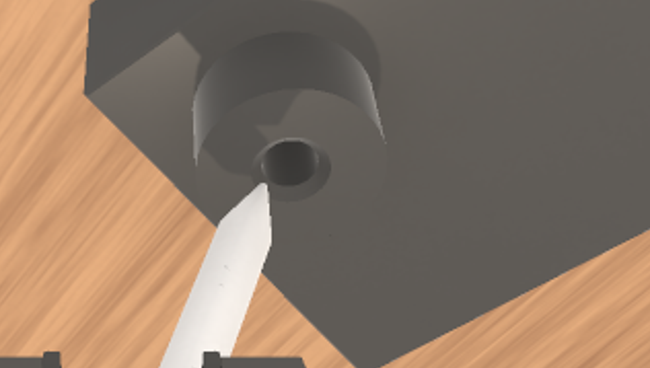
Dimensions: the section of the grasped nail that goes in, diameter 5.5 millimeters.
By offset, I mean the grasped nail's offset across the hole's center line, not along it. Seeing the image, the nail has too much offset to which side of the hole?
The left
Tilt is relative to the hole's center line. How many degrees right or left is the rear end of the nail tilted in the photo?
17° left.
